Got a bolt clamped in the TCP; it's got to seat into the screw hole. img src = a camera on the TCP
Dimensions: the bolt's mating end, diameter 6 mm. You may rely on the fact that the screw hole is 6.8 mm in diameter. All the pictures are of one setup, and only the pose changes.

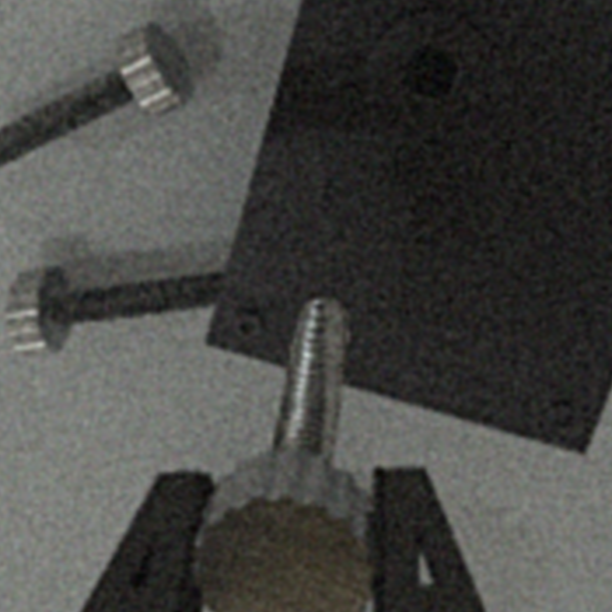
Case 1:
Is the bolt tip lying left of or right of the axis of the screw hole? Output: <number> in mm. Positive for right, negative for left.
-11.2
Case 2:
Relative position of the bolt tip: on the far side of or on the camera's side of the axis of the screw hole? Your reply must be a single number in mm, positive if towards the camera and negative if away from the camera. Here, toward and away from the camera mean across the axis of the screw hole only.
-25.4
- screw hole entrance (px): (431, 75)

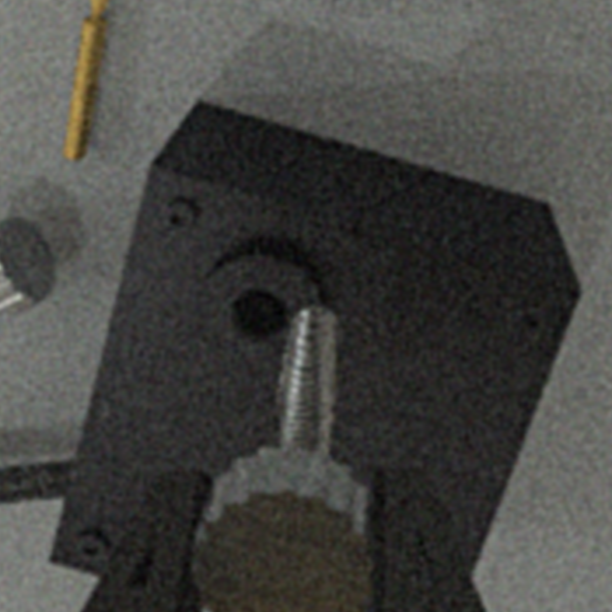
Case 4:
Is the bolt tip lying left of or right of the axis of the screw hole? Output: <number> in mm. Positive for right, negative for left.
7.1
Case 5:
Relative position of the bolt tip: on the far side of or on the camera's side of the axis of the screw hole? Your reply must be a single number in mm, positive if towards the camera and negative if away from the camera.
5.9
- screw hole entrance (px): (259, 316)

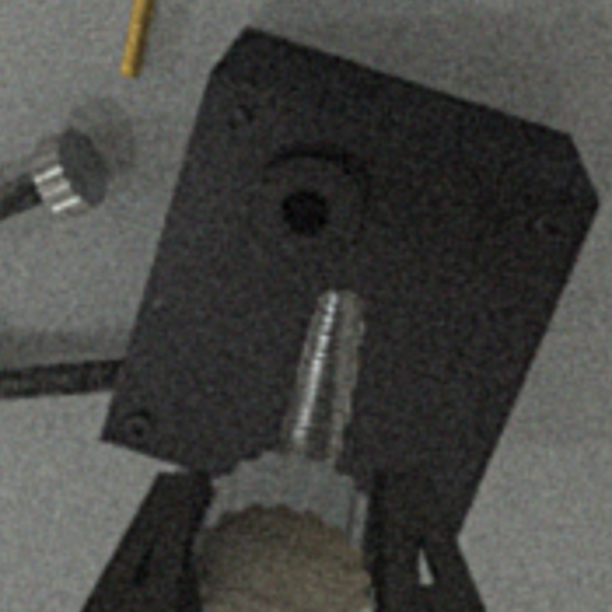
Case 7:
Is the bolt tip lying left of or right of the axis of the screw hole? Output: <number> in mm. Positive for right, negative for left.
7.2
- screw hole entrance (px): (305, 214)

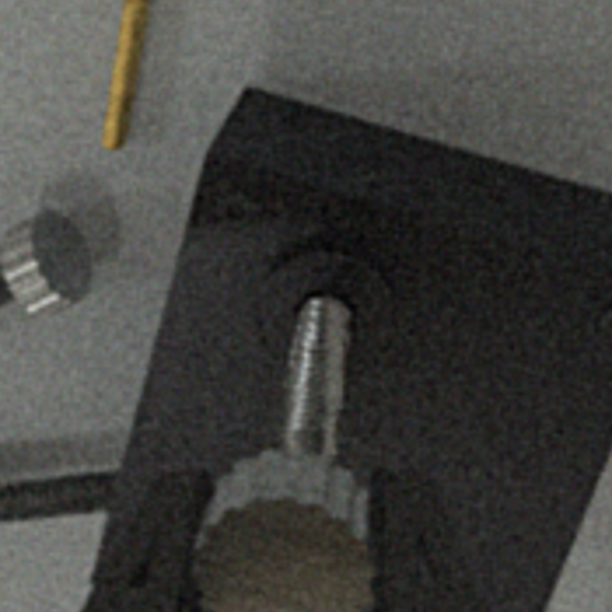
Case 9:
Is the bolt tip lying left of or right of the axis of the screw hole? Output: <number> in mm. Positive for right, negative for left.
-0.1
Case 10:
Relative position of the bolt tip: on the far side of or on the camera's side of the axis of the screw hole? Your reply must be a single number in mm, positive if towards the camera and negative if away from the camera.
0.3
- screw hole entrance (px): (325, 318)

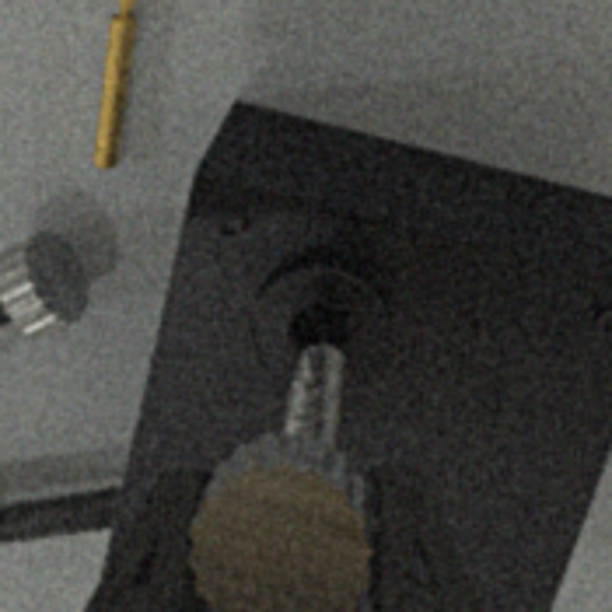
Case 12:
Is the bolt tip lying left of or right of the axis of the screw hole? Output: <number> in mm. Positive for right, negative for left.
1.0
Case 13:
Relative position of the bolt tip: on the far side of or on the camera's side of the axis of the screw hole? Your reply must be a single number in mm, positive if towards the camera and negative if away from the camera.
-3.6
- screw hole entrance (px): (319, 333)

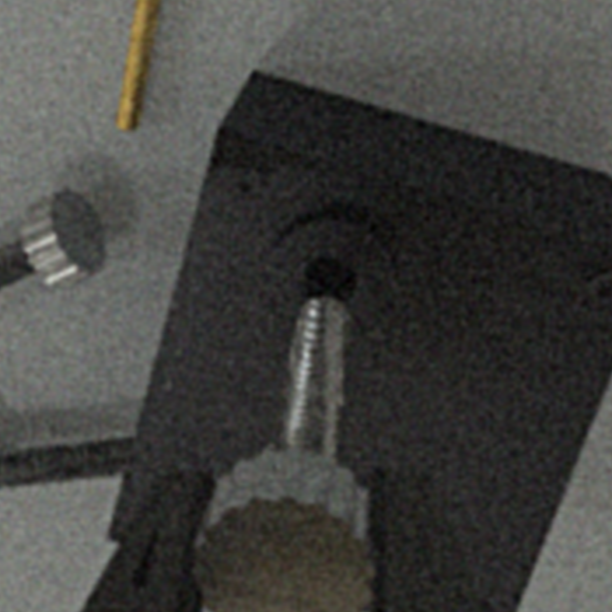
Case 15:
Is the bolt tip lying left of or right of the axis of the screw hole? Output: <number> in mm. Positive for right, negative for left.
0.0
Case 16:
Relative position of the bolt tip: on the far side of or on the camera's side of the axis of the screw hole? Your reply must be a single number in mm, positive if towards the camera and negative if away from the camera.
0.0
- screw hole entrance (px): (329, 284)

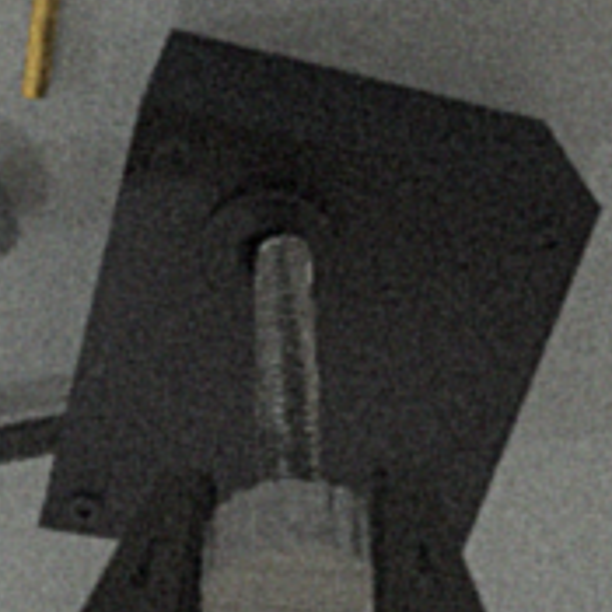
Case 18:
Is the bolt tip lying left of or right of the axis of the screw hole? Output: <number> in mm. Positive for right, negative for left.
1.7
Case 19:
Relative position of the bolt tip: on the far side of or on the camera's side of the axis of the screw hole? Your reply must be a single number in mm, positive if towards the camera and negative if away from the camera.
3.1
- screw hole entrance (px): (269, 256)
